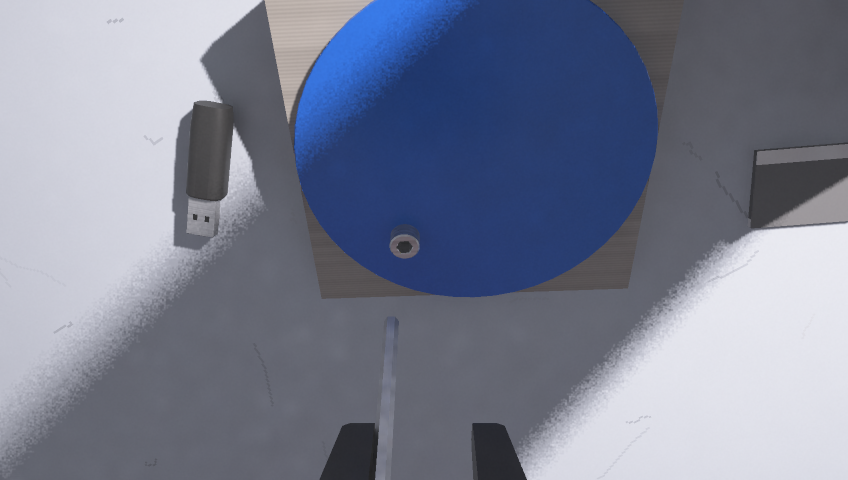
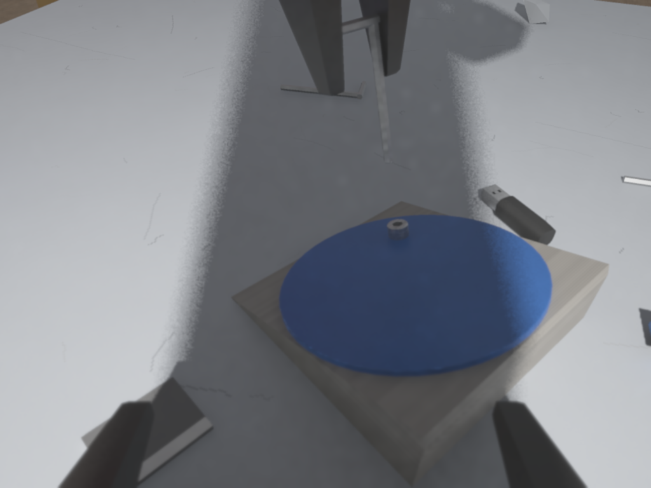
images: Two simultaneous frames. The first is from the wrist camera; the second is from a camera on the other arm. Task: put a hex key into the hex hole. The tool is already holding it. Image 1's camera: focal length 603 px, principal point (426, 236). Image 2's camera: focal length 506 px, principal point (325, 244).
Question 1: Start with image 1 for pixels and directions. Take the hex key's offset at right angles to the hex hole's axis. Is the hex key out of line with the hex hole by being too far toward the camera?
No

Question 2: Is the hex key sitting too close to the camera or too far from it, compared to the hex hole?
Too far

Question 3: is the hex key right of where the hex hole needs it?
no

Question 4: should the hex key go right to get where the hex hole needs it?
yes

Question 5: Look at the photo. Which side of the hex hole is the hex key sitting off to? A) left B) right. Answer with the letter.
A
